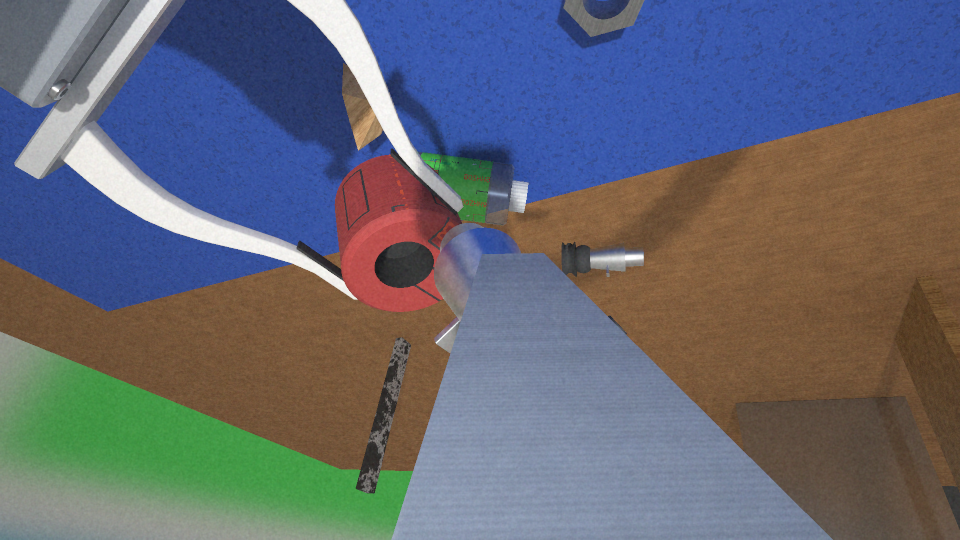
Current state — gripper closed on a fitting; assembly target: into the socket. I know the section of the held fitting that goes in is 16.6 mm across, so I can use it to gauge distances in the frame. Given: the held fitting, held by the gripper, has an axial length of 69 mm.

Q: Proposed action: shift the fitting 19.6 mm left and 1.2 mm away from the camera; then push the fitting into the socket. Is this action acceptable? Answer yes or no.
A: No. Tilt the fitting's tail end 12 deg away from the camera, pivoting on its tip. Then make that move, and slide it straight in.
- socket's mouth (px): (404, 265)
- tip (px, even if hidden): (465, 246)
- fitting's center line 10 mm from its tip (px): (474, 261)
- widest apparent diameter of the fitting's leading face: 51 px
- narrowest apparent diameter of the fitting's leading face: 45 px
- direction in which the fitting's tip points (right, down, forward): [-0.26, -0.47, 0.84]
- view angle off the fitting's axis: 29 deg
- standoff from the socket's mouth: 2.4 mm
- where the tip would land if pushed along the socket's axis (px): (463, 242)
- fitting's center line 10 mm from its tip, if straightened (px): (474, 267)
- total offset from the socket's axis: 19.7 mm
